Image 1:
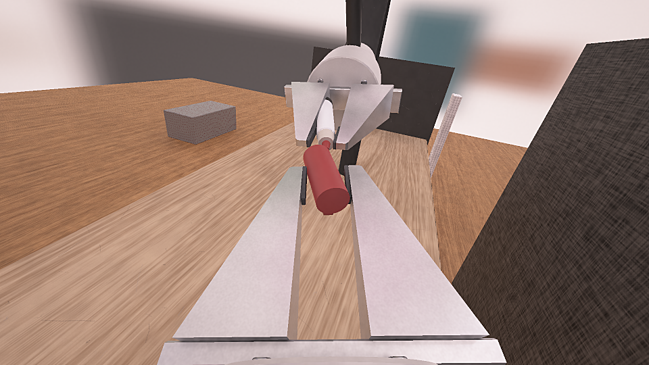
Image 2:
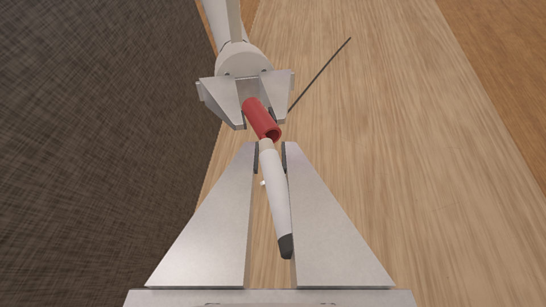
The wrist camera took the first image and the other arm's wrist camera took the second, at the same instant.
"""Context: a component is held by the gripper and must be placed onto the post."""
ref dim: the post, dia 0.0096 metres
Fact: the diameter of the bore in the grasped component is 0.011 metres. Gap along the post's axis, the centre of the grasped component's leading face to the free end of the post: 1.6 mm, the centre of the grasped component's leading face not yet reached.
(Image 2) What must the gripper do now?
Swing the component's back end 12° to the right, pivoting on its leading end. Shift the component 5 mm to the left and 4 mm toward the viewer. Then push it straight on.

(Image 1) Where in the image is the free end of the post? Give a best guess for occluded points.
(326, 149)

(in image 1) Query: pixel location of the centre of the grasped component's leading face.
(316, 156)

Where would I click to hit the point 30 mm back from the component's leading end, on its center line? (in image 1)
(329, 192)

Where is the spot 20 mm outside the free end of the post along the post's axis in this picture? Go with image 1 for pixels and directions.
(326, 171)

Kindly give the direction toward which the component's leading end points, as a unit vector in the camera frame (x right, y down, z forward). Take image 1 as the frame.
[-0.21, -0.60, 0.77]

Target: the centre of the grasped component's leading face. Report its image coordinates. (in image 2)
(271, 136)

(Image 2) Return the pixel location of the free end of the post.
(263, 136)

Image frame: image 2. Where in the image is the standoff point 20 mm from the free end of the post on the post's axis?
(257, 115)

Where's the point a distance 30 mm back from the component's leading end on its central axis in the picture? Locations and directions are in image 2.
(254, 110)

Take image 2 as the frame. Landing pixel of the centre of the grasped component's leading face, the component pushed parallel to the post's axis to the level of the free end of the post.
(271, 138)

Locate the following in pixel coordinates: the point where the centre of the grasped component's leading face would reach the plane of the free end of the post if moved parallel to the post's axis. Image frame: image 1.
(316, 154)
